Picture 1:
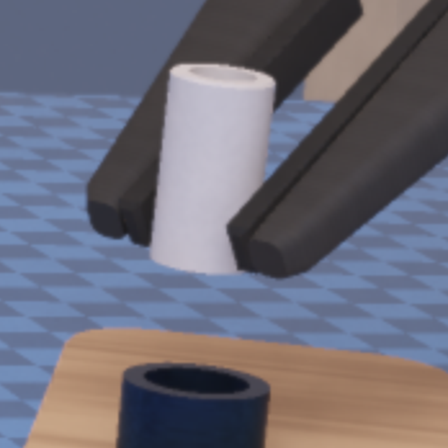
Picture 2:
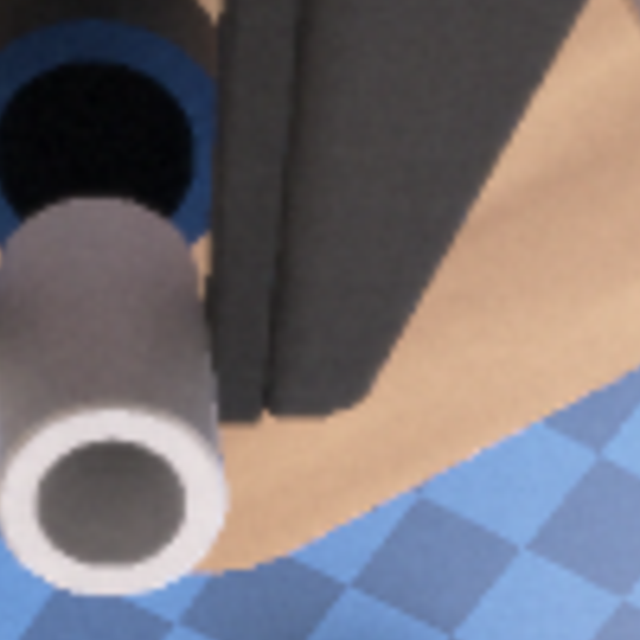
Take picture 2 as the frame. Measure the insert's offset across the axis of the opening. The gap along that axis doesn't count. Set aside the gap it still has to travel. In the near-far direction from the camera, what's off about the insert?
It's too far from the camera.
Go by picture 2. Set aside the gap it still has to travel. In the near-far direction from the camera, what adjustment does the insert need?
Move it nearer the camera.
